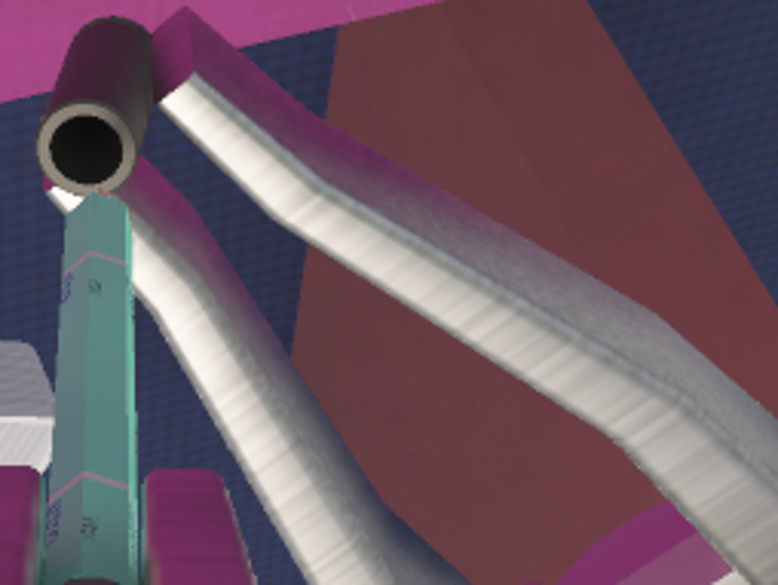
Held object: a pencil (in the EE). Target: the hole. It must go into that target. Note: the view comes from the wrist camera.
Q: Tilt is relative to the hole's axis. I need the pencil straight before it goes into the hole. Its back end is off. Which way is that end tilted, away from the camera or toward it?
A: Toward the camera.
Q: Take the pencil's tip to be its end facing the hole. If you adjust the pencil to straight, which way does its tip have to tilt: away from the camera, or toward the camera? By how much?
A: Toward the camera, 6 degrees
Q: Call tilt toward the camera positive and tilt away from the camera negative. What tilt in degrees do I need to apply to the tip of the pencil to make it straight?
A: +6°
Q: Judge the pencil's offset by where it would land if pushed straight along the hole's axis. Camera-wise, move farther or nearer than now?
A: Nearer
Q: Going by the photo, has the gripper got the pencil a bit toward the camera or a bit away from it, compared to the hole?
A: A bit away from the camera, 2 mm.
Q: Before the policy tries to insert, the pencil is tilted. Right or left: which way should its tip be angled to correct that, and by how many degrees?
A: Right, 4 degrees
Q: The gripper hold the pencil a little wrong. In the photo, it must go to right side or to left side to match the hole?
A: Left side
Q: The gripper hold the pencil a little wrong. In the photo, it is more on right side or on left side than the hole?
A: Right side
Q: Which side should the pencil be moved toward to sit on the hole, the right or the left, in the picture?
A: left
